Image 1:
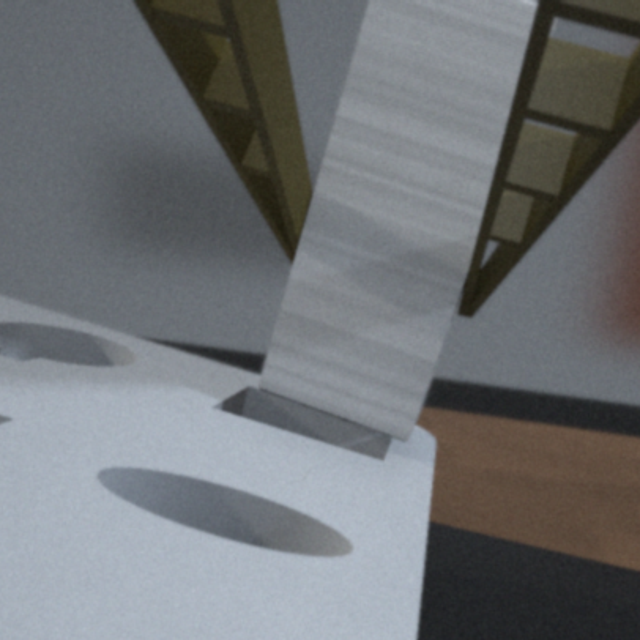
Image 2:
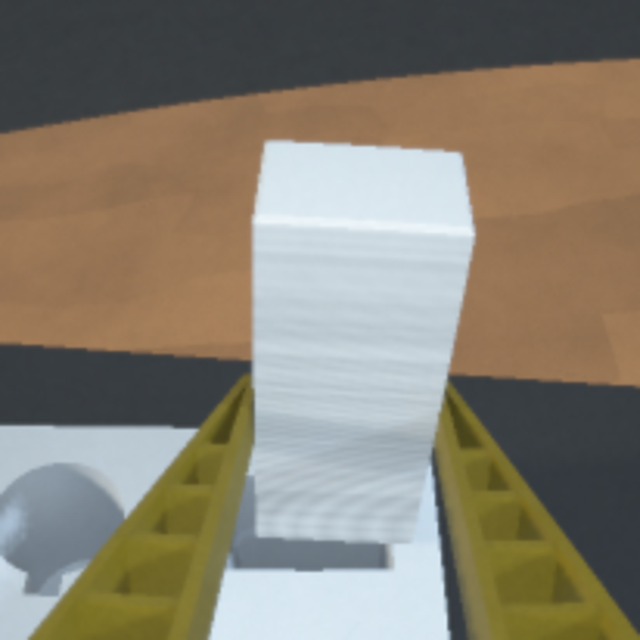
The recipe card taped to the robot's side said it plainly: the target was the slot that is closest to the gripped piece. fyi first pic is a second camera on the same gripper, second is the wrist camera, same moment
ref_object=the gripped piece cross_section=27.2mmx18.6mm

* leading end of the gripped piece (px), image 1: (342, 407)
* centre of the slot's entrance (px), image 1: (310, 420)
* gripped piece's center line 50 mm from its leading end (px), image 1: (432, 126)
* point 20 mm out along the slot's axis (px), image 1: (339, 313)
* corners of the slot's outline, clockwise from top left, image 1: (211, 407), (248, 385), (394, 430), (383, 461)
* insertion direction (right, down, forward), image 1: [-0.28, 0.93, 0.24]
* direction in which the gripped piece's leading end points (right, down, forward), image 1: [-0.31, 0.92, 0.24]
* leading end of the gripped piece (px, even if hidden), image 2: (335, 500)
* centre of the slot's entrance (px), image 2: (309, 521)
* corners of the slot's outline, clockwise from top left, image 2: (230, 474), (388, 474), (394, 570), (224, 570)
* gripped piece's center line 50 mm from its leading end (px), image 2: (354, 291)
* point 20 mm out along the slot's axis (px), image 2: (309, 452)
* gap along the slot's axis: 3.5 mm
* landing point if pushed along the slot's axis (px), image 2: (334, 511)
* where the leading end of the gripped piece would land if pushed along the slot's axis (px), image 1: (337, 425)

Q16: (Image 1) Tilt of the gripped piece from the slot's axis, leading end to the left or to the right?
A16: left

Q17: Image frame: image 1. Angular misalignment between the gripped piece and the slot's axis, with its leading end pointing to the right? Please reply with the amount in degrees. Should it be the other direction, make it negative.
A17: -2

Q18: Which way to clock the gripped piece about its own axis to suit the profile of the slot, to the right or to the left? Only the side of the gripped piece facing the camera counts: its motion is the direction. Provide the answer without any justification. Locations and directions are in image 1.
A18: right

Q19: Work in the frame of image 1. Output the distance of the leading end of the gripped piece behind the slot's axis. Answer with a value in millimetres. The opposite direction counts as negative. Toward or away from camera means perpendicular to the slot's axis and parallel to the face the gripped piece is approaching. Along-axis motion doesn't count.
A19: 1.6

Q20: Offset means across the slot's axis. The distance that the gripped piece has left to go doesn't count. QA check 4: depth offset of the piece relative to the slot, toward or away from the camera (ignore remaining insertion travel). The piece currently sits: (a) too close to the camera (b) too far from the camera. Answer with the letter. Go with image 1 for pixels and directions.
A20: b

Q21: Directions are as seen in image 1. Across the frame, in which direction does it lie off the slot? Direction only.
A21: right
